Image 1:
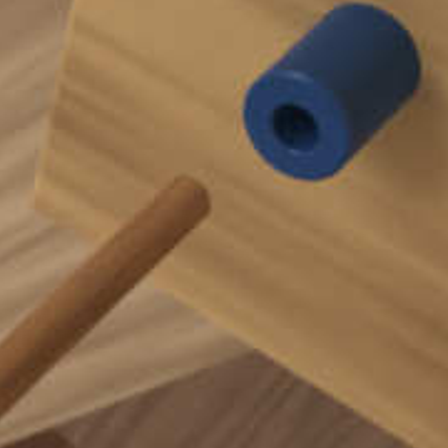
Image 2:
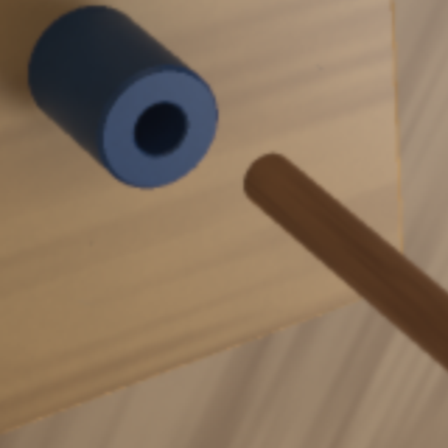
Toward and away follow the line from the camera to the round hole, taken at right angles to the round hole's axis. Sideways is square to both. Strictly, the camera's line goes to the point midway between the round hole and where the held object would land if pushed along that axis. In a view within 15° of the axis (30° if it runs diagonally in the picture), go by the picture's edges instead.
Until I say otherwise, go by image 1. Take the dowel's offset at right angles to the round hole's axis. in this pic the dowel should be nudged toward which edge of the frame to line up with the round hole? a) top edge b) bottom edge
b

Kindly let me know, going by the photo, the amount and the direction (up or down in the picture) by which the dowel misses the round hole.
Up, 2.1 mm

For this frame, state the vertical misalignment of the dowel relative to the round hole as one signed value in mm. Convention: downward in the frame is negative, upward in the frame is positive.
+2.1 mm

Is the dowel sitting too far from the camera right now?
Yes
